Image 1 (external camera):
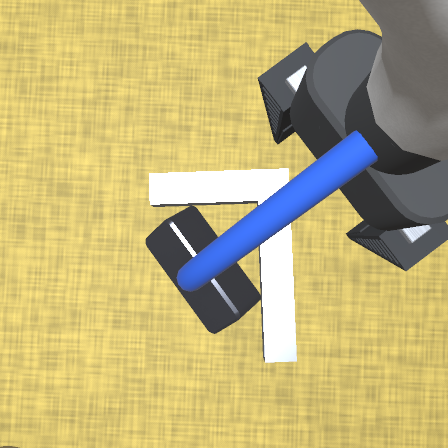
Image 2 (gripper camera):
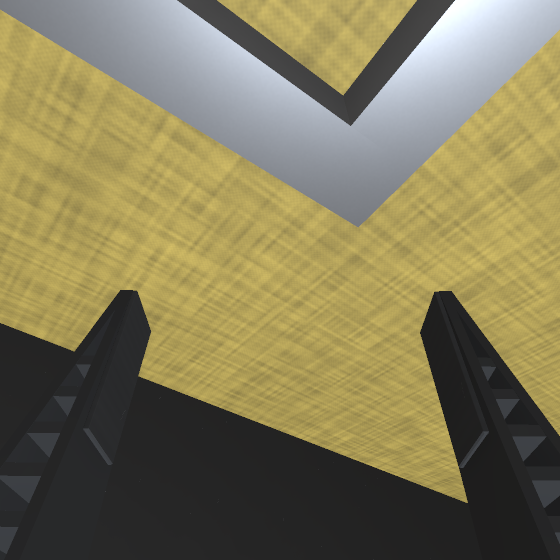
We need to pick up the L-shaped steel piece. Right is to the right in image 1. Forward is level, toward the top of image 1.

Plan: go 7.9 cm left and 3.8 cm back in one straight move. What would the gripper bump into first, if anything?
Nothing
